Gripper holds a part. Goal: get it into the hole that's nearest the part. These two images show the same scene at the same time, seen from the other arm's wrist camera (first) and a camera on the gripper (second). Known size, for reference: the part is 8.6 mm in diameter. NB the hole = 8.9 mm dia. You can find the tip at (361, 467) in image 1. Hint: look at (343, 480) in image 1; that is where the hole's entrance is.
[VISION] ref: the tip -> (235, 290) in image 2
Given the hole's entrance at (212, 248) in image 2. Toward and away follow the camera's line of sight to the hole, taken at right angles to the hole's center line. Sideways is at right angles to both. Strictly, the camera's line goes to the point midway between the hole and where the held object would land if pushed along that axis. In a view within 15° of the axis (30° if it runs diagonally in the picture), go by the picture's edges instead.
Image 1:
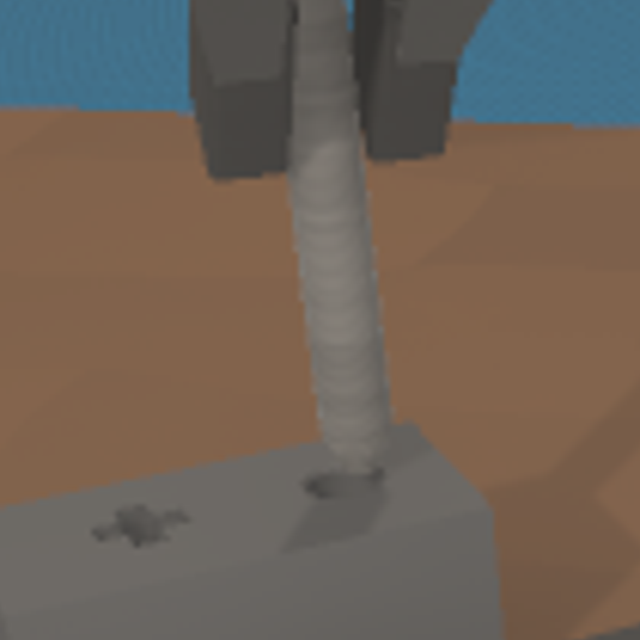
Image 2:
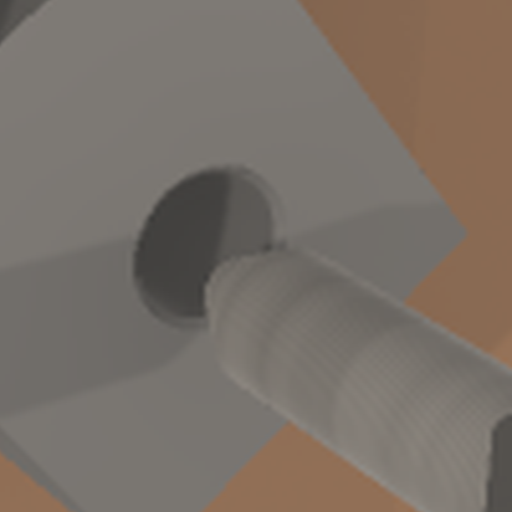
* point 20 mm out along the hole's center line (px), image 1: (324, 323)
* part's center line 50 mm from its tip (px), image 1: (311, 50)
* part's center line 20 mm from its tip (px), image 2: (432, 417)
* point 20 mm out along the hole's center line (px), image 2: (406, 371)
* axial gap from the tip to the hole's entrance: 1.6 mm
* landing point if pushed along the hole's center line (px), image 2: (221, 281)
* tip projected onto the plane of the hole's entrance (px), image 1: (363, 479)
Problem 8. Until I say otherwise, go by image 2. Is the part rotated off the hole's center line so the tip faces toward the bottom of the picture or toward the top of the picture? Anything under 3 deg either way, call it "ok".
ok
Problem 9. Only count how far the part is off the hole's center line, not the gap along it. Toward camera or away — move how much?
1.9 mm toward the camera.
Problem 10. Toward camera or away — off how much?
1.9 mm away from the camera.
